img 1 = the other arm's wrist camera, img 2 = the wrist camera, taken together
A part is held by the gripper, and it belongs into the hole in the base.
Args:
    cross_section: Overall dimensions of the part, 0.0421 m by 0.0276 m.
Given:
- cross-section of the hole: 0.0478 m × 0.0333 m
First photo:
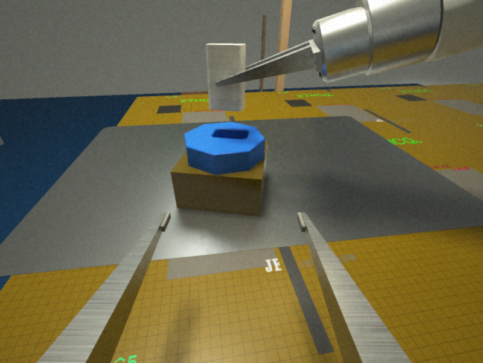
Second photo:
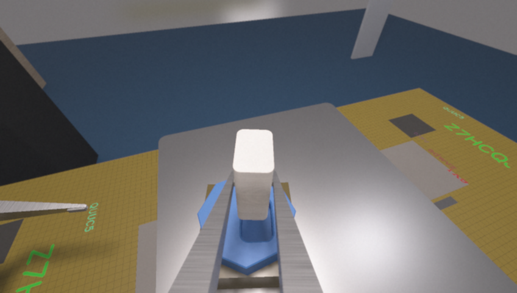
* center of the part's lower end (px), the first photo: (227, 107)
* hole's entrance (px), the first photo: (230, 133)
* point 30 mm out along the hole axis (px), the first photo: (230, 111)
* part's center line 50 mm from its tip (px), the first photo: (226, 64)
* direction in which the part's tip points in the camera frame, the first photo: [-0.01, 0.85, 0.52]
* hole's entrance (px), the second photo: (256, 218)
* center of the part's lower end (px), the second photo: (253, 199)
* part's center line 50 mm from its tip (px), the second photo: (253, 167)
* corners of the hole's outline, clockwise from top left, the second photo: (241, 198), (270, 198), (273, 240), (240, 241)
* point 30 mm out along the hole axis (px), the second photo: (256, 204)
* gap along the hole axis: 0.035 m
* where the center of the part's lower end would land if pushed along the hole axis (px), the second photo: (253, 215)
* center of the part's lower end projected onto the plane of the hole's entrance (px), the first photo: (228, 133)
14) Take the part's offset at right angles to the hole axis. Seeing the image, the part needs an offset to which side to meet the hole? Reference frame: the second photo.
The right
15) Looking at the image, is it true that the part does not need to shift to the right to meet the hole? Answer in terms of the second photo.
No
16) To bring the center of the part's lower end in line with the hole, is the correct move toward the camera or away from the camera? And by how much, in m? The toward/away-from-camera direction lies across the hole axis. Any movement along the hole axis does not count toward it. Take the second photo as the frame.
toward, 0.003 m
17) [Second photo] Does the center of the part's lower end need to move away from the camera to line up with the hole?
no
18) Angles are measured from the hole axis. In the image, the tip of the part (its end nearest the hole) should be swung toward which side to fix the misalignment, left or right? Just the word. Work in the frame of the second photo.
right
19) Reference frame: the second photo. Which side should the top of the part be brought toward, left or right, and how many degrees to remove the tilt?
Left, 2.0°
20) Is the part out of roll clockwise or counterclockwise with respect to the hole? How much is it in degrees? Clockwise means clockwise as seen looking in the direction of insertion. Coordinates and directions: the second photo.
clockwise, 2.2 degrees
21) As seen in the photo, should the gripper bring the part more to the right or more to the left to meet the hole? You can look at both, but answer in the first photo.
It should bring it more to the right.
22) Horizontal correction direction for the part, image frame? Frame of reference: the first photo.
right
